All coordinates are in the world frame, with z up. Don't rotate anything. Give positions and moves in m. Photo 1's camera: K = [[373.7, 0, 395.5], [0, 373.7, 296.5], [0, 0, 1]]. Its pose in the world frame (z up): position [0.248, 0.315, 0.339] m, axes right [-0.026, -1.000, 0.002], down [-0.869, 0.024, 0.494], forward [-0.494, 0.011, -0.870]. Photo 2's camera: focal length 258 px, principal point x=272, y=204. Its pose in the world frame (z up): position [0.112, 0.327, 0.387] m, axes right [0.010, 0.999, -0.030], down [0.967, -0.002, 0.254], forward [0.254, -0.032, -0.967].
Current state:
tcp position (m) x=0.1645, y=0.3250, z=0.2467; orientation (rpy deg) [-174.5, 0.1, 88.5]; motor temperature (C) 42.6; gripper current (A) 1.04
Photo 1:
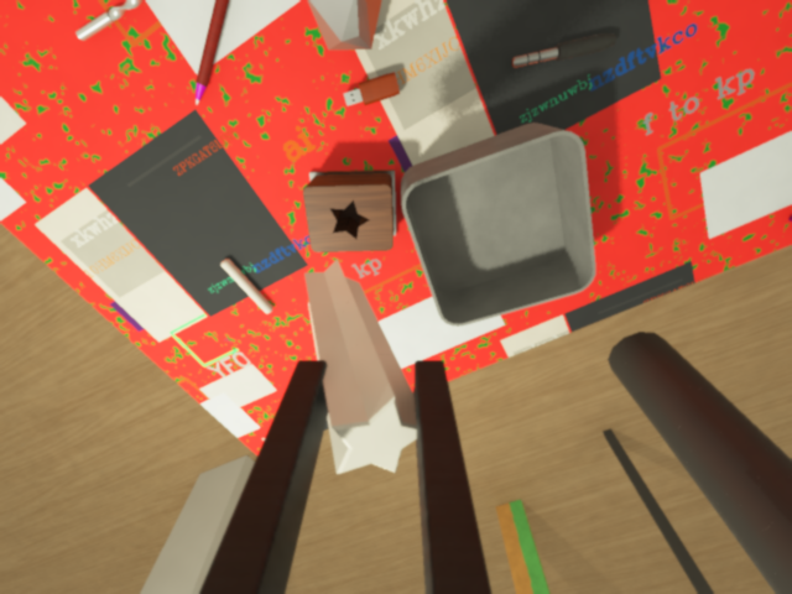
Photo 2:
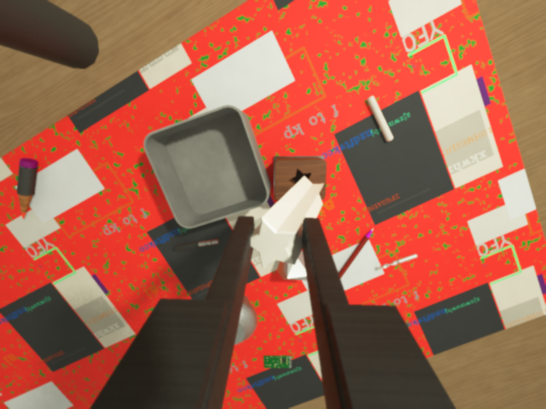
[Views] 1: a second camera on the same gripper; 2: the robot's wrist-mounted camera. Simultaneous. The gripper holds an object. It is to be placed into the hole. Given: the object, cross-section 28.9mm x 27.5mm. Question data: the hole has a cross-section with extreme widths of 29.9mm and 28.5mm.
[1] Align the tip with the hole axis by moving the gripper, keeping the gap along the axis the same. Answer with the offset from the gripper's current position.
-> x=0.0046, y=0.0000, z=0.0000
